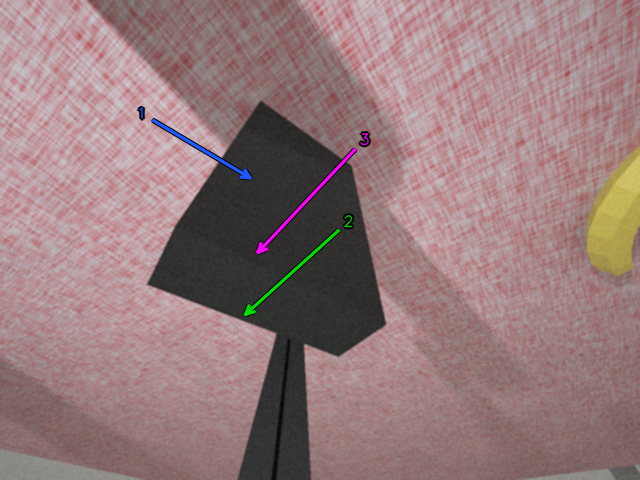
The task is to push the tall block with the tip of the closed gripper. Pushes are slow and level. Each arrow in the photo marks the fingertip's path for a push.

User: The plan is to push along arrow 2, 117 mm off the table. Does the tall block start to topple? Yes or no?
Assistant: Yes
